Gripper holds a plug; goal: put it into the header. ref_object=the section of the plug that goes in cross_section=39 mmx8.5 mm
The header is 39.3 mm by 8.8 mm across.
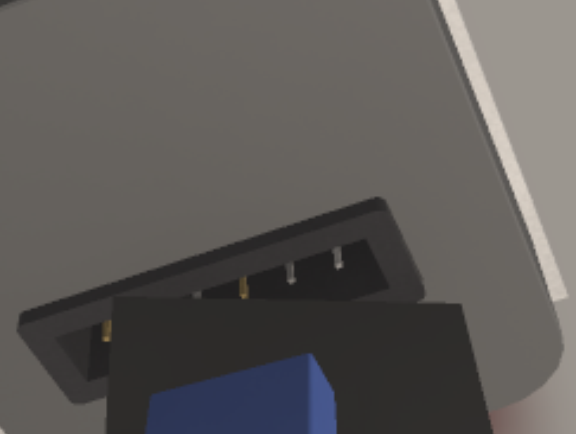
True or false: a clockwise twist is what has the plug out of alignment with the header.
True
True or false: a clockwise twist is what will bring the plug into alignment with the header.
False
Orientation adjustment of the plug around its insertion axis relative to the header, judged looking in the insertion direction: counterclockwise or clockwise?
counterclockwise
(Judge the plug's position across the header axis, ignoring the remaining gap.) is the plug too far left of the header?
no
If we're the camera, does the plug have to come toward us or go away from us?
away from us
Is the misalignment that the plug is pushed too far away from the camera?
No
